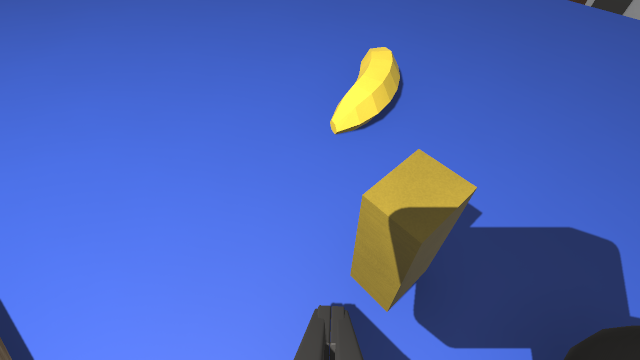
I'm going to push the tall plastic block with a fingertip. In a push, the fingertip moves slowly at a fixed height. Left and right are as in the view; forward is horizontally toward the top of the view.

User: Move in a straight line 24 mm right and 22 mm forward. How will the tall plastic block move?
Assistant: It slides along with almost no turn.

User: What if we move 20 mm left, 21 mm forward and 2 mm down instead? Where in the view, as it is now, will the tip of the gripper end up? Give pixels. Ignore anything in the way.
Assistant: [291, 283]
